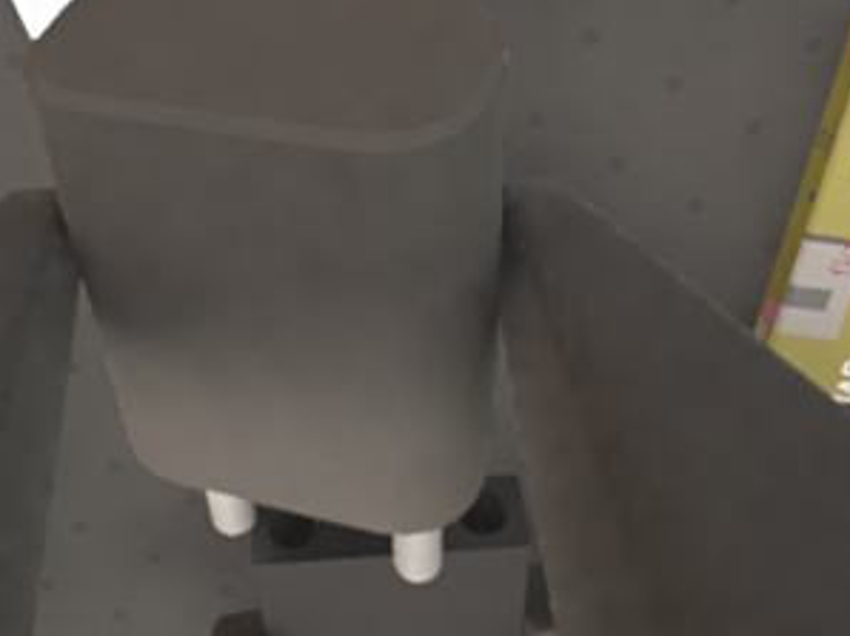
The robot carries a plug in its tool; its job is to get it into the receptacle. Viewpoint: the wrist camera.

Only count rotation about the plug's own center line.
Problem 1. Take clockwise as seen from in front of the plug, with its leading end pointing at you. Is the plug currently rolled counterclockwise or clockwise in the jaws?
Counterclockwise
